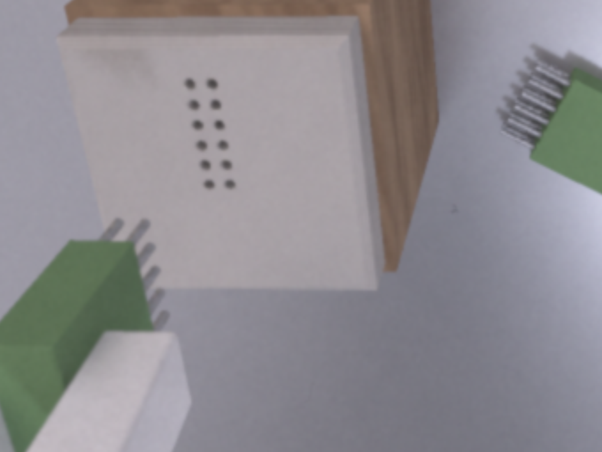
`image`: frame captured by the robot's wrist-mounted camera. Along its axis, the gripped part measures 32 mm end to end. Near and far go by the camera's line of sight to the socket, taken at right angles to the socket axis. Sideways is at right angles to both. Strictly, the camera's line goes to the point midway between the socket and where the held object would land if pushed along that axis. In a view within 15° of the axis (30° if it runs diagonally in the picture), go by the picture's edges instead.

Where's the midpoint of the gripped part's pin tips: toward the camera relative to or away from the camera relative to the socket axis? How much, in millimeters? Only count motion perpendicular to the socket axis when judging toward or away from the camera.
Away, 1.7 mm
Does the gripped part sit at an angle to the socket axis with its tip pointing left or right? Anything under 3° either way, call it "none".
none
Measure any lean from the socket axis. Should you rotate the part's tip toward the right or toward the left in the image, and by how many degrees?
Toward the left, 2°
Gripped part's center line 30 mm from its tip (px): (46, 420)
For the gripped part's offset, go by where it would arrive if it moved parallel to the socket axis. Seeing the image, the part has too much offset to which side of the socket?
The right
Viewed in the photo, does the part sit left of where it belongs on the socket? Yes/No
No
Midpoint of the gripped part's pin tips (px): (145, 280)
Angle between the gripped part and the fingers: 2°
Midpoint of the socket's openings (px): (210, 136)
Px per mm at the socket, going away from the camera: 5.4
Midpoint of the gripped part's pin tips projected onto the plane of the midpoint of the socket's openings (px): (224, 156)
